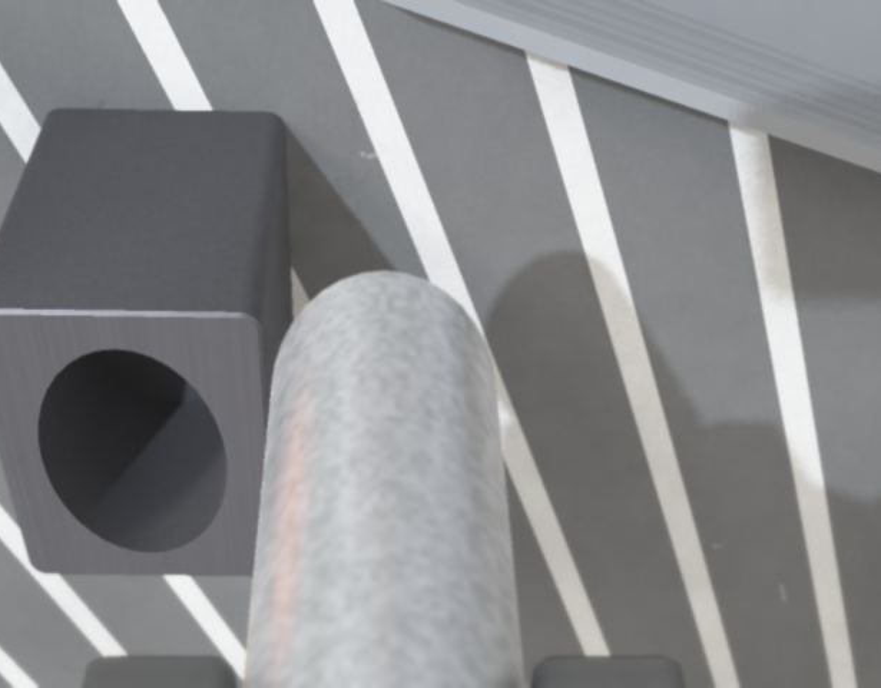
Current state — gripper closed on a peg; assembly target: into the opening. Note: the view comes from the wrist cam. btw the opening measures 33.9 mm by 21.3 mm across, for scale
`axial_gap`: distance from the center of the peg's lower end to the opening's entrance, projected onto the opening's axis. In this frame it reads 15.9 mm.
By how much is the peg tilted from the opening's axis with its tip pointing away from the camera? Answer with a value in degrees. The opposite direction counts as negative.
-2

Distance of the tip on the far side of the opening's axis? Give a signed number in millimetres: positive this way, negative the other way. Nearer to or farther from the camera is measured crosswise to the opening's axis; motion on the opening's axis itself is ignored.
-28

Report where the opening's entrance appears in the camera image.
x=134, y=459

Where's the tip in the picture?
x=383, y=409

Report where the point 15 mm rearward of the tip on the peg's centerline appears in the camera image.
x=383, y=541

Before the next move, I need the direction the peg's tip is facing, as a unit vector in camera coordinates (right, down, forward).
[0.00, -0.69, 0.72]

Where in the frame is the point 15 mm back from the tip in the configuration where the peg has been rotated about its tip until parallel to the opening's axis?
x=383, y=536

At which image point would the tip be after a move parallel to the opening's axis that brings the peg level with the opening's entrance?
x=383, y=300
